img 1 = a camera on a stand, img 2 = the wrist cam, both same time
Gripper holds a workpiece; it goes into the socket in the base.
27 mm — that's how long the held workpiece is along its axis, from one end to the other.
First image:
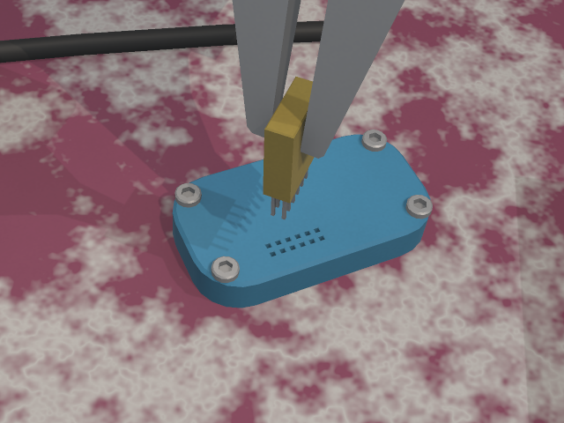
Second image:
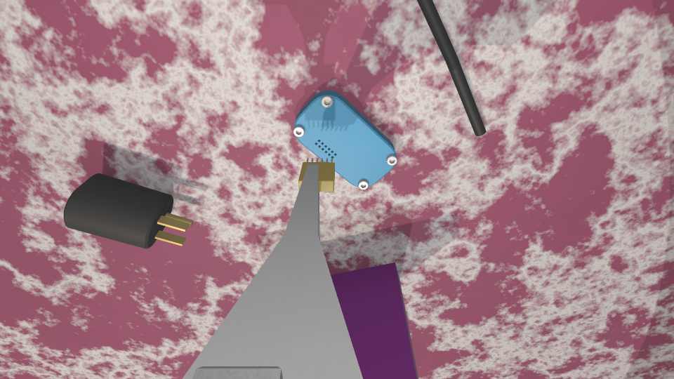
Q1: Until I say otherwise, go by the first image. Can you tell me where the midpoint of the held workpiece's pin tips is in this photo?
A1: x=289, y=195
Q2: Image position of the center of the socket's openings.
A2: x=295, y=241
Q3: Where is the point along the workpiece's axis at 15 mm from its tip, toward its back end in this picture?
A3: x=292, y=148
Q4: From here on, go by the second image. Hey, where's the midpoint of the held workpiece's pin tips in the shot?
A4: x=320, y=161
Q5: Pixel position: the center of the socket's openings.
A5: x=325, y=149
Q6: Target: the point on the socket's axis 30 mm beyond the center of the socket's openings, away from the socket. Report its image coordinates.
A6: x=323, y=175
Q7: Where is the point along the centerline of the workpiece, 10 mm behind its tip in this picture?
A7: x=318, y=169
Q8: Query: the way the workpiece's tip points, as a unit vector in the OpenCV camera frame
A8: [0.02, -0.50, 0.86]
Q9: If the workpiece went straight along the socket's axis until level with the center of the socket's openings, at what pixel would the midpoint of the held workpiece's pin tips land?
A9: x=321, y=145
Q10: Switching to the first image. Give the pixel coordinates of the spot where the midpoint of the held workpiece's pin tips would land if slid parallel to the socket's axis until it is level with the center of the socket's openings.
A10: x=282, y=245
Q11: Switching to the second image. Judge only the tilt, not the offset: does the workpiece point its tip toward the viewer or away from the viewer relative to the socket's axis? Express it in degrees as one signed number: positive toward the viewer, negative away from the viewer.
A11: -3
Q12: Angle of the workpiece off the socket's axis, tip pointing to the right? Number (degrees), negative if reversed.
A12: 1
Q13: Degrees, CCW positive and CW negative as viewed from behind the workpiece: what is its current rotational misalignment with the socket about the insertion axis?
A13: 43°
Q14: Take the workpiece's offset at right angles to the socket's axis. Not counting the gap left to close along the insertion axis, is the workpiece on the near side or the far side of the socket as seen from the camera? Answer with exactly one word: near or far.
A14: near
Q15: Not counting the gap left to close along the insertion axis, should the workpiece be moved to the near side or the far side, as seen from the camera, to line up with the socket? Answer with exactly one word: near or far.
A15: far
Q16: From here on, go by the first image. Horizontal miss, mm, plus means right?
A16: -3 mm
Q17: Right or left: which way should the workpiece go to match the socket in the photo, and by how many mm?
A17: Right, 3 mm
